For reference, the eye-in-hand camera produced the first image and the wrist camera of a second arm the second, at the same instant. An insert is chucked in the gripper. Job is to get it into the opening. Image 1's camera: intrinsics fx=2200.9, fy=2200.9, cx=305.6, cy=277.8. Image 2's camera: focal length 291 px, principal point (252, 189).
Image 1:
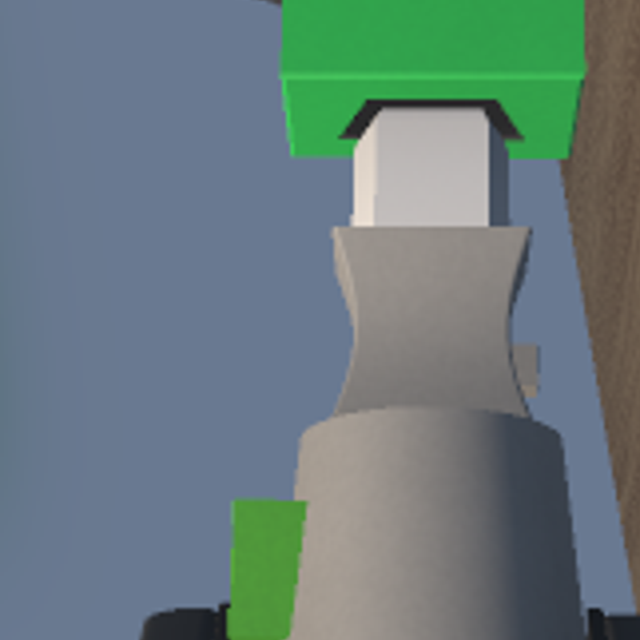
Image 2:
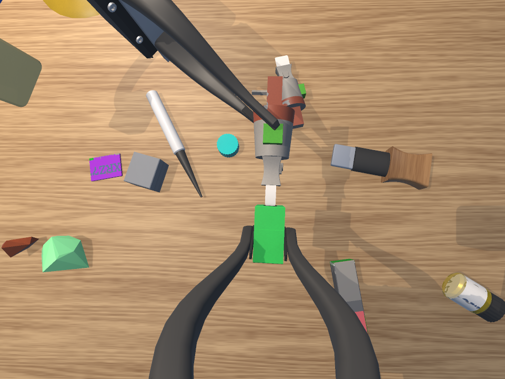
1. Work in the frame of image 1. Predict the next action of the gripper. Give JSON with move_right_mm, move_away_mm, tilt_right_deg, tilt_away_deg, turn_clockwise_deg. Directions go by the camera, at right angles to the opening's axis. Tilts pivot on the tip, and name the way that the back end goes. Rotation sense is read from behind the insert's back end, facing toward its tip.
{"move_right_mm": 0.0, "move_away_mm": 0.0, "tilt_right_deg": 0, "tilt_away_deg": 0, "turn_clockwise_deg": 0}
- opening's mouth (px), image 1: (431, 120)
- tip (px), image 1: (431, 122)
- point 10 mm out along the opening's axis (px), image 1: (431, 230)
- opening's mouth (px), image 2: (270, 205)
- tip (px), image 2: (270, 205)
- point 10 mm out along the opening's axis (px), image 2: (270, 188)
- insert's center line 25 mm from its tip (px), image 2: (271, 163)
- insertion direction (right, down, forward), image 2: [-0.04, 1.00, -0.02]
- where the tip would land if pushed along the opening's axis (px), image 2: (270, 205)
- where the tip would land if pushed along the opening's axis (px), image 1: (431, 120)
